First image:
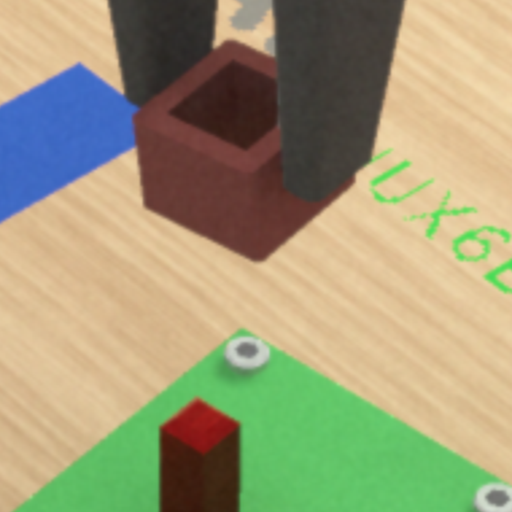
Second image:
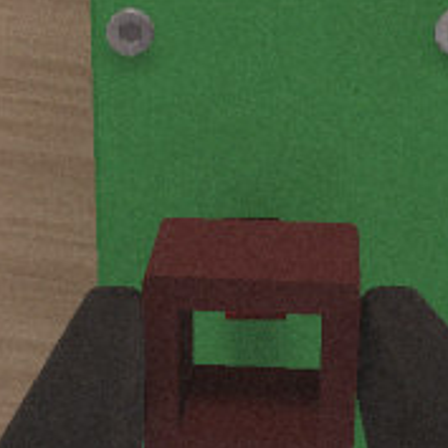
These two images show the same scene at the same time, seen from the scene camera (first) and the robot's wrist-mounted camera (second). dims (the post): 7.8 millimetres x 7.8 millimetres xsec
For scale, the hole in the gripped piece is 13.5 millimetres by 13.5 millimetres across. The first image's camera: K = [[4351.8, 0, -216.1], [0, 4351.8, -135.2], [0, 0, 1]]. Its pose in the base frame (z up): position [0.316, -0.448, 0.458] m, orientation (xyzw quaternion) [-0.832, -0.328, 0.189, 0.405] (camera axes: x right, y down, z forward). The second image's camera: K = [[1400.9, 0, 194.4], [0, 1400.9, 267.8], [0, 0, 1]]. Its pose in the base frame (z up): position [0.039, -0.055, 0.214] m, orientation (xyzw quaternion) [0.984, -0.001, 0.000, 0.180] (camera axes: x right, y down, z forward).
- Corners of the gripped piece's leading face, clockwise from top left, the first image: (140, 208), (239, 126), (359, 182), (259, 266)
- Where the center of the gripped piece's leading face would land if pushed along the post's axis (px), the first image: (246, 368)
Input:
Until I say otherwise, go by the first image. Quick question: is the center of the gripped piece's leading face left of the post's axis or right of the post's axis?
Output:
Right
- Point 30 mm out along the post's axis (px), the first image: (202, 249)
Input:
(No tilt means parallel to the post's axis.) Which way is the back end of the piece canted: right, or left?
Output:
It's canted left.
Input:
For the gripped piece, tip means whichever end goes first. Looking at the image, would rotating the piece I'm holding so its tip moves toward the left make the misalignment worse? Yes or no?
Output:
No
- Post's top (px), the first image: (200, 416)
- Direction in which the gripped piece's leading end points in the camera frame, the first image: [0.15, 0.81, 0.57]
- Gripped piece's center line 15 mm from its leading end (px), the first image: (239, 106)
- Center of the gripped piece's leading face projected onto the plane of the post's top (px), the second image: (247, 214)
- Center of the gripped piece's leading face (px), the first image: (249, 195)
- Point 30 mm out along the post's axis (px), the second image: (267, 399)
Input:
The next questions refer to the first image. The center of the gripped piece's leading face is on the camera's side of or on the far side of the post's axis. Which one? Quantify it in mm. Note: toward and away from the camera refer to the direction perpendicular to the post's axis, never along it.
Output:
Far side, 9.4 mm
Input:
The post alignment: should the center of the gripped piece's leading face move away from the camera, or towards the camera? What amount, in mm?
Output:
Towards, 9.4 mm
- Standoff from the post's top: 31.2 mm
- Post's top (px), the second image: (256, 296)
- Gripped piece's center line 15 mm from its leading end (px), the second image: (249, 375)
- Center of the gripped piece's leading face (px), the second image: (257, 309)
